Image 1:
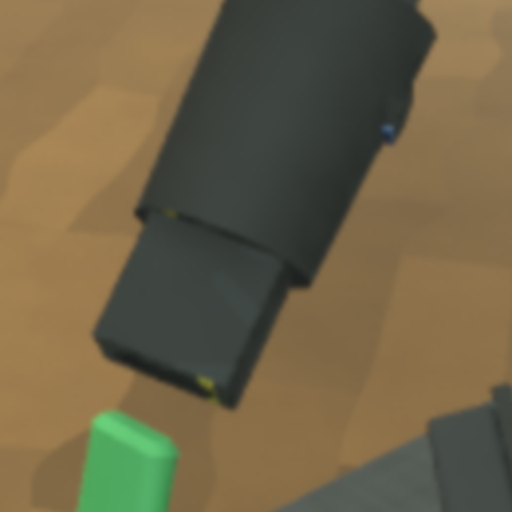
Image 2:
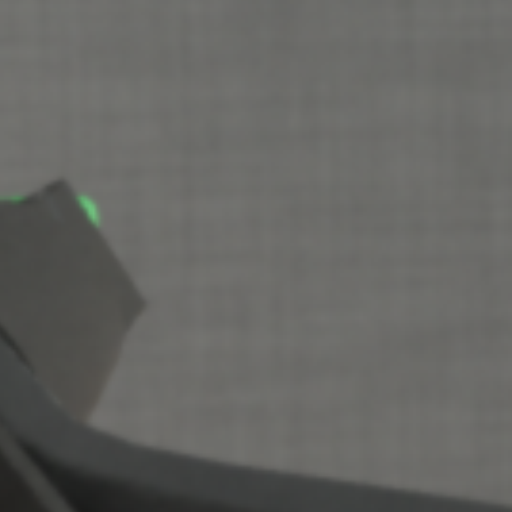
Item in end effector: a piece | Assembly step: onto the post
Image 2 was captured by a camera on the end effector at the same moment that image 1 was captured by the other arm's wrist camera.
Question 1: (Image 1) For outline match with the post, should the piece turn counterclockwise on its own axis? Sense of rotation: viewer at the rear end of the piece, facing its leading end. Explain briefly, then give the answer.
Across its leading end, its midline runs from (96, 347) to (231, 402)
Matched to the post, that would run from (108, 358) to (221, 391)
So it's rolled about 26° counterclockwise
=> no
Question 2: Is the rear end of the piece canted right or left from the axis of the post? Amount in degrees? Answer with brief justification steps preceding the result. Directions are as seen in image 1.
Leading end at (163, 374)
30 mm back along its center line: (270, 144)
If it were straight, that would be at (210, 115)
The difference has a component of 67.2 px right
At about 8.94 px/mm, that's 67.2 / 8.94 = 7.5 mm
Its rear end leans asin(7.5 / 30) = 14° that way, so its leading end points left
=> right, 14°
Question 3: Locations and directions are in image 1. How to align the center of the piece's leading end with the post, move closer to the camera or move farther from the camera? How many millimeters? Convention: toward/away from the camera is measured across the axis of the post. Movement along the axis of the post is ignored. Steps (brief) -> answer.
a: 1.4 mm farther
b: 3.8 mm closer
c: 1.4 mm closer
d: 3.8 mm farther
Image 1: leading end at (163, 374), post at (137, 426)
Image 2: leading end at (65, 260), post at (82, 246)
Let g be the gap along the axis, d the offset away from image 1's camera, and s the offset to the right in image 1
s ≈ 1.9 mm
In image 1 it looks 6.2 mm out along the axis: 0.93 g + 0.38 d = 6.2
In image 2 it looks 1.8 mm across the axis (down is positive): 0.79 d - 0.62 s = 1.8
Solving: g = 5.1 mm, d = 3.8 mm
=> b
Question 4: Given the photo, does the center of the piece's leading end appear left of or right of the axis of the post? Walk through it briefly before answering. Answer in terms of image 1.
Leading end at (163, 374), post at (137, 426)
Gap along the axis ≈ 5.2 mm
Pushed straight on, it lands at (155, 417)
Its miss has a component of 16.9 px right
Scale that way ≈ 8.97 px/mm
Offset = 16.9 / 8.97 = 1.9 mm
=> right
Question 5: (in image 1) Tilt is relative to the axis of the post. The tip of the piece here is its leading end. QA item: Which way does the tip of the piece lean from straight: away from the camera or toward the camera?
The tip leans 32° toward the camera.
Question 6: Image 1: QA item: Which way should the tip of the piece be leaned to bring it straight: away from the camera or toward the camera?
The tip should be leaned 32° away from the camera.
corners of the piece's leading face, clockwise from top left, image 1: (89, 334), (227, 390), (236, 413), (103, 359)
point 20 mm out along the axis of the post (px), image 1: (167, 256)
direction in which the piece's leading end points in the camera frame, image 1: [-0.40, 0.87, -0.28]
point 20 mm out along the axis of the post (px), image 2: (163, 251)
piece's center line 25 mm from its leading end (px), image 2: (6, 322)
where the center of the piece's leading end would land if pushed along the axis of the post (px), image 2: (47, 259)
